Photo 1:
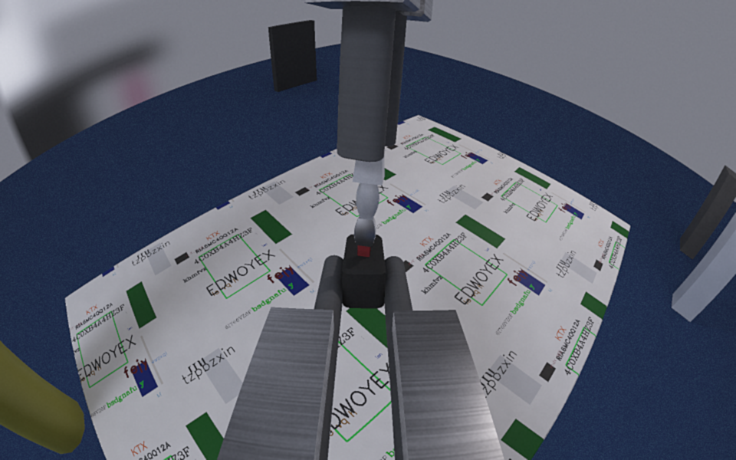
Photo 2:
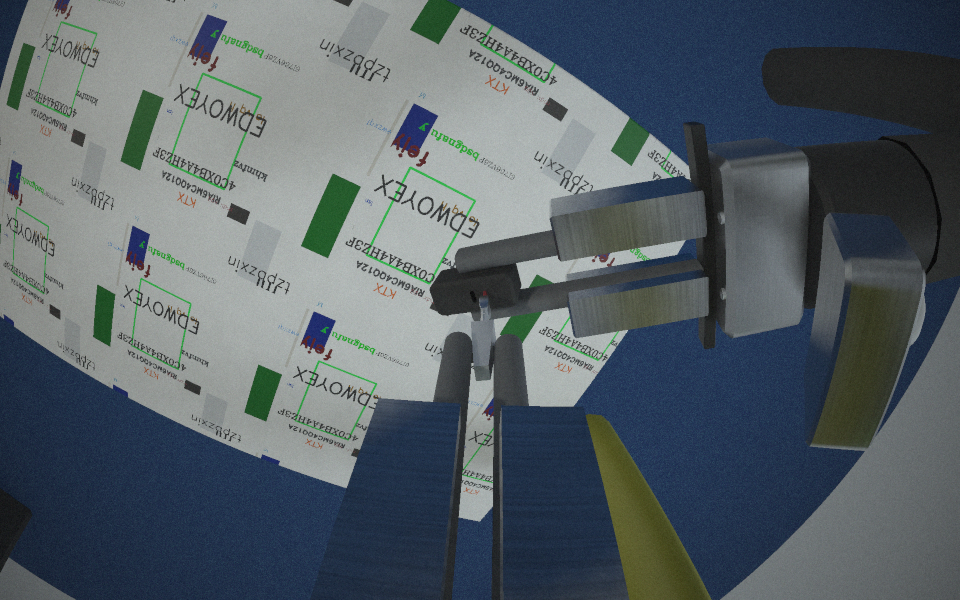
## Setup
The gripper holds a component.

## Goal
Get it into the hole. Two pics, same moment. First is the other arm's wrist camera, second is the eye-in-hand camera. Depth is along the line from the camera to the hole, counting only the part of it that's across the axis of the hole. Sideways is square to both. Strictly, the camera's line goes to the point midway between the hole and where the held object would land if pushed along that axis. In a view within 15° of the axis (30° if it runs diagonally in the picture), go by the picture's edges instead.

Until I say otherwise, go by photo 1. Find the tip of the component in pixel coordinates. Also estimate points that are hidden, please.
(363, 255)

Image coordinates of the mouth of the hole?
(364, 250)

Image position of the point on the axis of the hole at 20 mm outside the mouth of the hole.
(364, 202)

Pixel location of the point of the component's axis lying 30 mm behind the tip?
(368, 184)

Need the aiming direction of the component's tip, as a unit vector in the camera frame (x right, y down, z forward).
[-0.06, 0.84, 0.53]

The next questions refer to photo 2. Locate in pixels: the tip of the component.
(485, 295)

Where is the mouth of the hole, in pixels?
(473, 296)

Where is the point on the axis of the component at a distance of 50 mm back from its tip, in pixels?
(482, 359)

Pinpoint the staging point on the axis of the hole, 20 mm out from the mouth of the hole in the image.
(461, 321)

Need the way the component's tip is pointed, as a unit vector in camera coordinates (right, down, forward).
[0.03, -0.41, 0.91]

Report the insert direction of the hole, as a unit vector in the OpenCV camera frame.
[0.22, -0.49, 0.84]

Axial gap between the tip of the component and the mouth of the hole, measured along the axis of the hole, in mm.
0 mm

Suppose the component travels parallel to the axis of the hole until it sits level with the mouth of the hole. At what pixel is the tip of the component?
(485, 295)

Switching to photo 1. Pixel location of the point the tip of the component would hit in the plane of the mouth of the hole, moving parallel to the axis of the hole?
(363, 256)

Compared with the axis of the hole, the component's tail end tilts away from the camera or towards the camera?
towards

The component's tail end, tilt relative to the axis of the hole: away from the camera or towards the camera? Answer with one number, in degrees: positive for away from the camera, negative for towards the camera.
-12

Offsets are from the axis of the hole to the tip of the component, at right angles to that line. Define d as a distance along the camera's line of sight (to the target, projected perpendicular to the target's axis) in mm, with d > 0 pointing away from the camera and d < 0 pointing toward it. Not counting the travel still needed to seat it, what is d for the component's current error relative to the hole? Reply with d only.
-6

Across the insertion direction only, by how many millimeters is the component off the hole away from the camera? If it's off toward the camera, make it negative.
-6 mm

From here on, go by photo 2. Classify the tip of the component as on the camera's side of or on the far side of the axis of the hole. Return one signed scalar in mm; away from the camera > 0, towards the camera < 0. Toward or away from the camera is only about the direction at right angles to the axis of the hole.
-3

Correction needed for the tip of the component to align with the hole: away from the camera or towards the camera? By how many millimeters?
away, 3 mm

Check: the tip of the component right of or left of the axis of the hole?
right
